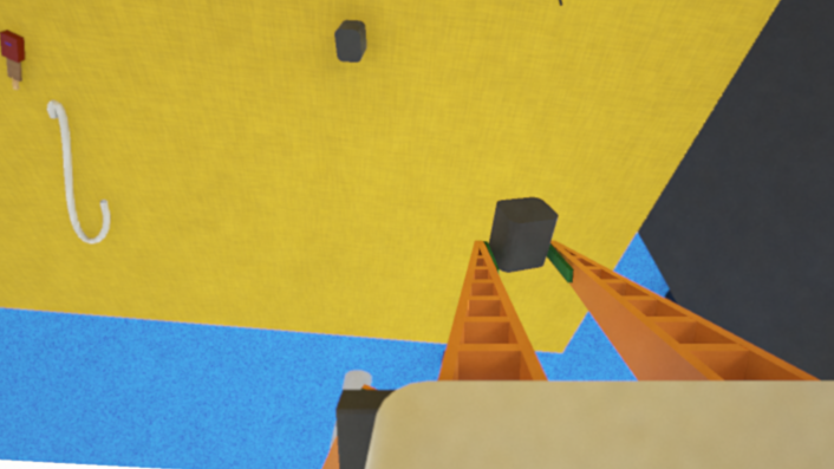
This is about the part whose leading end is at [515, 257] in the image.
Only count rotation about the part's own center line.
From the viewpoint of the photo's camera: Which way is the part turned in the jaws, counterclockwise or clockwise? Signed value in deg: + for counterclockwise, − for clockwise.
19
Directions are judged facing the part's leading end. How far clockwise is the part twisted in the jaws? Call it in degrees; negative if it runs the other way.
19
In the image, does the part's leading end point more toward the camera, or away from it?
Away
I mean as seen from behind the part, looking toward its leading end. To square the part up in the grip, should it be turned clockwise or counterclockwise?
Clockwise
